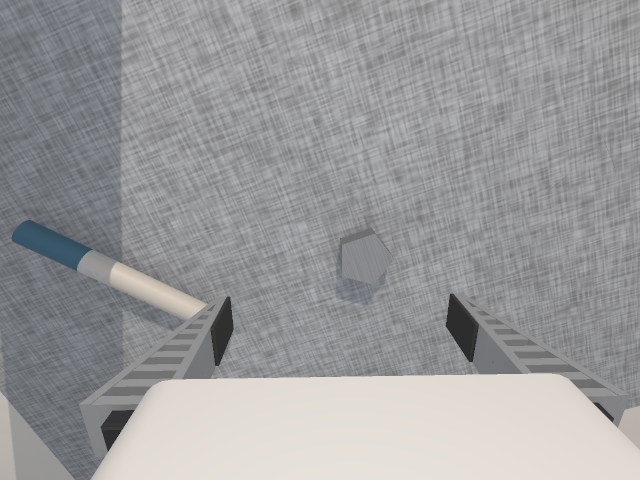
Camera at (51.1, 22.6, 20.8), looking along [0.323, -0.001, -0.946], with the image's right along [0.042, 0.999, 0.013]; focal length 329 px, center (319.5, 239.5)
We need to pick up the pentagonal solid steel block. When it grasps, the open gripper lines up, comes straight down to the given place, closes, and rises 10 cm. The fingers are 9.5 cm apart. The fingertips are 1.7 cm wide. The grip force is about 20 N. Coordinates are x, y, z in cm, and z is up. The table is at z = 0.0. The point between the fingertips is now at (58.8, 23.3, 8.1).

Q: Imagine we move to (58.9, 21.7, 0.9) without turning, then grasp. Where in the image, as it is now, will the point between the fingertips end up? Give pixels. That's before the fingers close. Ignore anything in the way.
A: (307, 255)

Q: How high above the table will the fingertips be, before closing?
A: 0.9 cm

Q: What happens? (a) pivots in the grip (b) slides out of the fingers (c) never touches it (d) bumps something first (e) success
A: d
